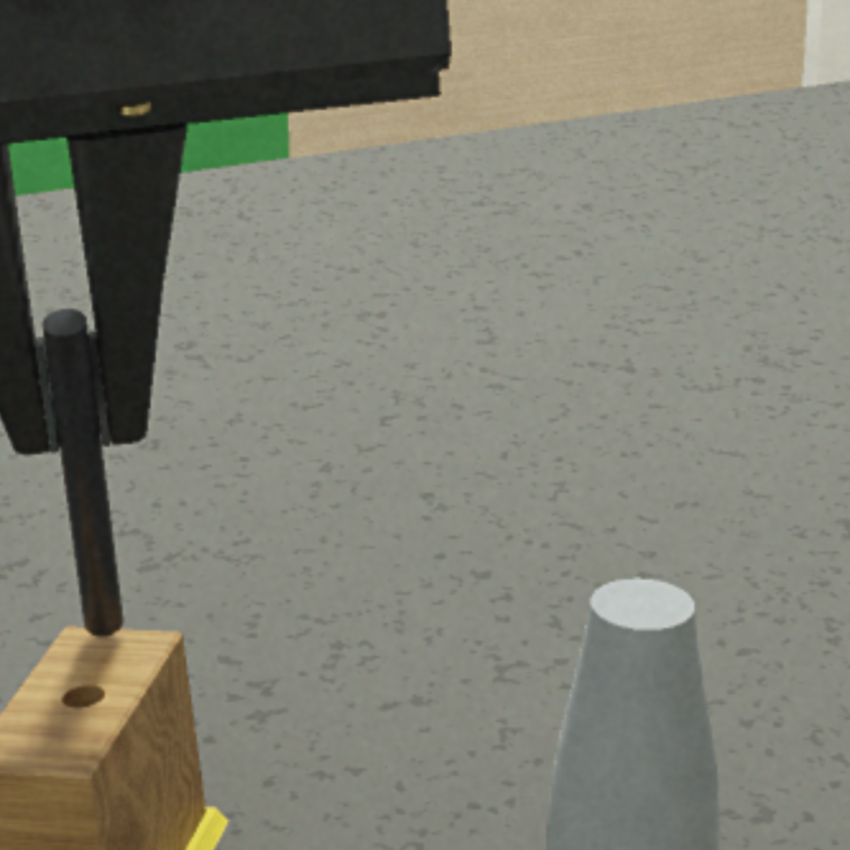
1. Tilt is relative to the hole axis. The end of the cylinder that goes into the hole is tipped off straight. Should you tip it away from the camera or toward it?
toward

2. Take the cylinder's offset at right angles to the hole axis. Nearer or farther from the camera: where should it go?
nearer

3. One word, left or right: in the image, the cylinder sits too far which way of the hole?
right

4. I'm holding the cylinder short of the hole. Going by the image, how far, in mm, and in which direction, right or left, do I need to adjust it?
5 mm, left

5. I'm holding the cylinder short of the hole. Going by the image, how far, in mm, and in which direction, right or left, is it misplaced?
5 mm, right
